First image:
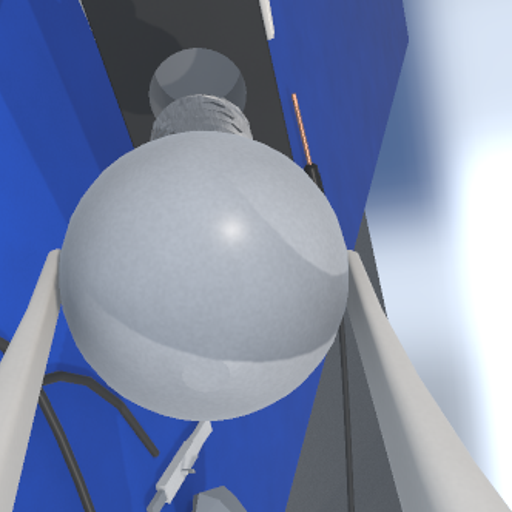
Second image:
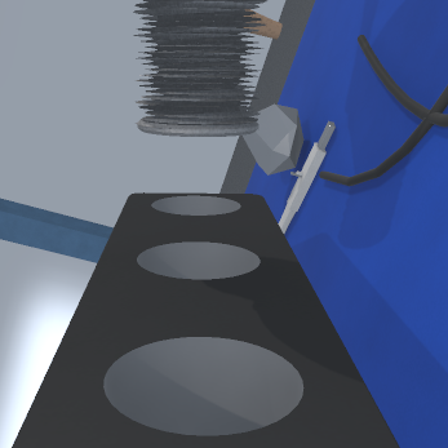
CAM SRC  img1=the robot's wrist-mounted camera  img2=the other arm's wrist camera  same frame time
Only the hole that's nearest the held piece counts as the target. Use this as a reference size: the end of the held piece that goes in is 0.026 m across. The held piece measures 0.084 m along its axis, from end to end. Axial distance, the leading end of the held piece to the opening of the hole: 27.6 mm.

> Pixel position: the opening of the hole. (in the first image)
x=197, y=96
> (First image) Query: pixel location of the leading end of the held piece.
x=201, y=140
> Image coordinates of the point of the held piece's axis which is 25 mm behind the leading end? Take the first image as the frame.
x=202, y=189
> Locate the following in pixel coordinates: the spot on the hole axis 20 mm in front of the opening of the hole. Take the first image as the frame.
x=198, y=126
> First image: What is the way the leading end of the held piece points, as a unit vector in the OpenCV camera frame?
[-0.01, -0.58, 0.82]
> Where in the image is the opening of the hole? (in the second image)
x=198, y=258
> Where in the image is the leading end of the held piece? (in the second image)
x=197, y=130
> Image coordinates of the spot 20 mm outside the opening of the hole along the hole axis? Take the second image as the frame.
x=199, y=168
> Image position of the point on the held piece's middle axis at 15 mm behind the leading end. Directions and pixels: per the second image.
x=199, y=50
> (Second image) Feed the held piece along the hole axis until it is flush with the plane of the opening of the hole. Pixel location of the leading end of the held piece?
x=196, y=258
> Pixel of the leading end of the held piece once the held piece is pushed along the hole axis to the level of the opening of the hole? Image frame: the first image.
x=200, y=97
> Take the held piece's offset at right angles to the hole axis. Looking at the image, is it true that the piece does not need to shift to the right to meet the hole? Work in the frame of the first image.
Yes
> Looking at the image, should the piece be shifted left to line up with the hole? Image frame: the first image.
Yes
